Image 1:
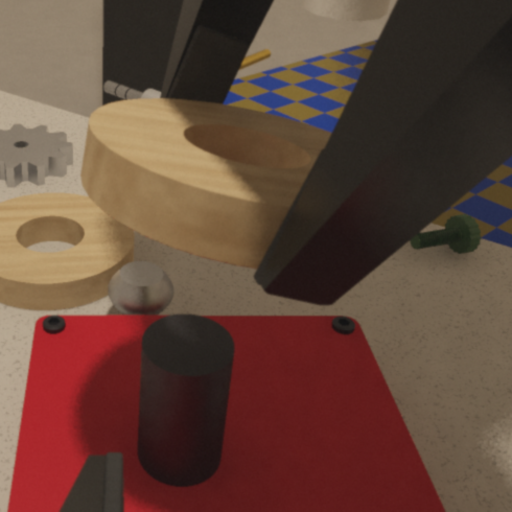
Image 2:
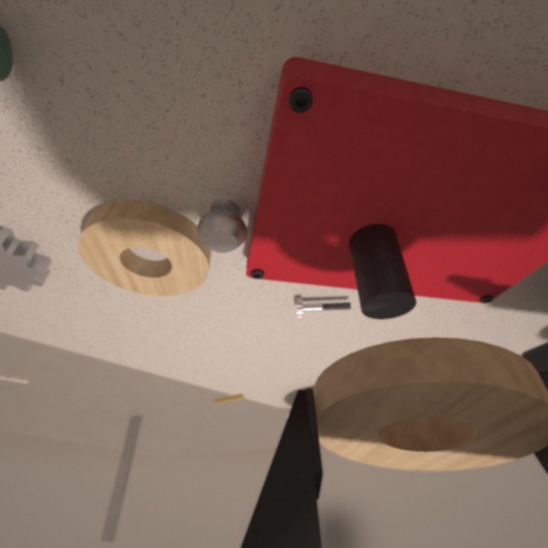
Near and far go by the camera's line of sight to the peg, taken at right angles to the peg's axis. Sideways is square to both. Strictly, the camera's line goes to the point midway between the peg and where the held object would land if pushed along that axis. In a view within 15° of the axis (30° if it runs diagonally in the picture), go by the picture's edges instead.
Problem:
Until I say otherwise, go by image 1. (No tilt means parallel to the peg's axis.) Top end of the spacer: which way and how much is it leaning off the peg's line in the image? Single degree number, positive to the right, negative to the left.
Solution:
7°

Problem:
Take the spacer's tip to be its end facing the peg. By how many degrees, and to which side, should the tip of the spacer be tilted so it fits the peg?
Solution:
7° to the right

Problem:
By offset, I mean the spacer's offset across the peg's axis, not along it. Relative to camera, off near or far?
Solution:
Far

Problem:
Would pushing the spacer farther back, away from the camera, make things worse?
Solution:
Yes

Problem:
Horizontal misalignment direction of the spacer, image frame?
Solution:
right

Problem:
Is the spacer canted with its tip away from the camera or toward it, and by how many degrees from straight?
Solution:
Tip toward the camera, 9°

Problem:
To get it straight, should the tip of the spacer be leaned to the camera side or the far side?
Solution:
Lean it 9° to the far side.

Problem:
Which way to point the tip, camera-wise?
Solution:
Away from the camera.
